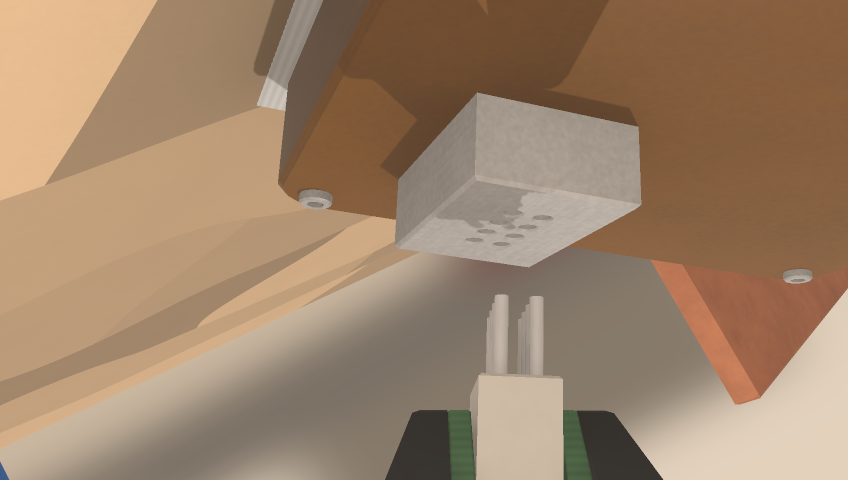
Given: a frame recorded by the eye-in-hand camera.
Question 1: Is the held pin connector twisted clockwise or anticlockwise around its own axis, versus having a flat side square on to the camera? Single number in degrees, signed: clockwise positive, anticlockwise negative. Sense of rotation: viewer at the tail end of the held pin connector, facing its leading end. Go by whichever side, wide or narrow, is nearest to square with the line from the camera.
6
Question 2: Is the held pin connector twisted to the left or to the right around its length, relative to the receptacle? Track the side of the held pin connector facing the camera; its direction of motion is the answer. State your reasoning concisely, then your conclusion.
Across its leading end, its midline runs from (491, 307) to (535, 309)
Matched to the receptacle, that would run from (493, 305) to (533, 311)
So it's rolled about 19° to the left
Final answer: Left
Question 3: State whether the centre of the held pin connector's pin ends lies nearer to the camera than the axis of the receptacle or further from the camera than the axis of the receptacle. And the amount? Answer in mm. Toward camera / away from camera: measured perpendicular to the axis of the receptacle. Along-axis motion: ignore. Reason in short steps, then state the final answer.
Leading end at (513, 308), receptacle at (506, 230)
Gap along the axis ≈ 9.4 mm
Pushed straight in, it lands at (514, 225)
Its miss has a component of 5.1 px nearer to the camera
Scale that way ≈ 2.88 px/mm
Offset = 5.1 / 2.88 = 1.8 mm
Final answer: Nearer, 1.8 mm
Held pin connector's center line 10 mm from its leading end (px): (512, 403)
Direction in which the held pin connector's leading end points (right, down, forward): [0.04, -0.95, 0.30]
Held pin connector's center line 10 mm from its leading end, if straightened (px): (512, 403)
